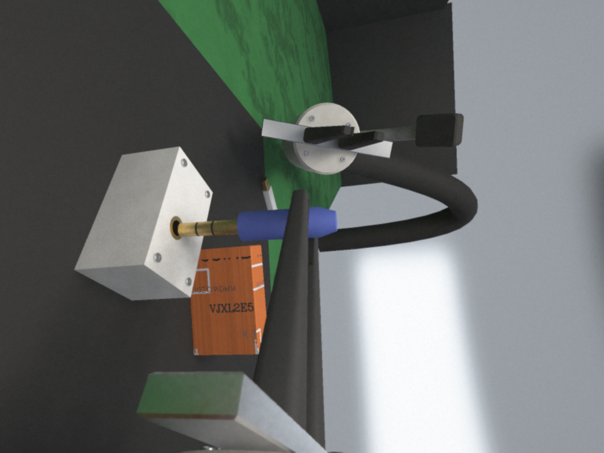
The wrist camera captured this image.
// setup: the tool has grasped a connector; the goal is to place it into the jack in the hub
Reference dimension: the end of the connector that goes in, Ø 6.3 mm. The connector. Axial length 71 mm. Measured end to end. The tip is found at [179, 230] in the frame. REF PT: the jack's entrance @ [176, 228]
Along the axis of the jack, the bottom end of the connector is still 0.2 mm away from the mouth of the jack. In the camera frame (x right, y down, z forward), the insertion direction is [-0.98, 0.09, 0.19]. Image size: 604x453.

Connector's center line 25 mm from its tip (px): [231, 227]
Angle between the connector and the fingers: 89 degrees
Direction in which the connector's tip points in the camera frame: [-0.98, 0.06, 0.18]
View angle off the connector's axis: 60 degrees
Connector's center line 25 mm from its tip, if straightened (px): [231, 225]
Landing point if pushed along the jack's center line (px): [179, 230]
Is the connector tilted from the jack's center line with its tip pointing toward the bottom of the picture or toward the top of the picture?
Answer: Up
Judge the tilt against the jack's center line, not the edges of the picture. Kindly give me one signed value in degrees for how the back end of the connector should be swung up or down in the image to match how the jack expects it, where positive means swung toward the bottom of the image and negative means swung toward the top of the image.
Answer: -2°
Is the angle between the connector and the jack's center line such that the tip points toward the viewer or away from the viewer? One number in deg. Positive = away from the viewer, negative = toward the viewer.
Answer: -1
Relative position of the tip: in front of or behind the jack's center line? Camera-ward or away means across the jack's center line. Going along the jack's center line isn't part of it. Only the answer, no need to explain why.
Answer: Behind
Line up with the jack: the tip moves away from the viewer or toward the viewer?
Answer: Toward
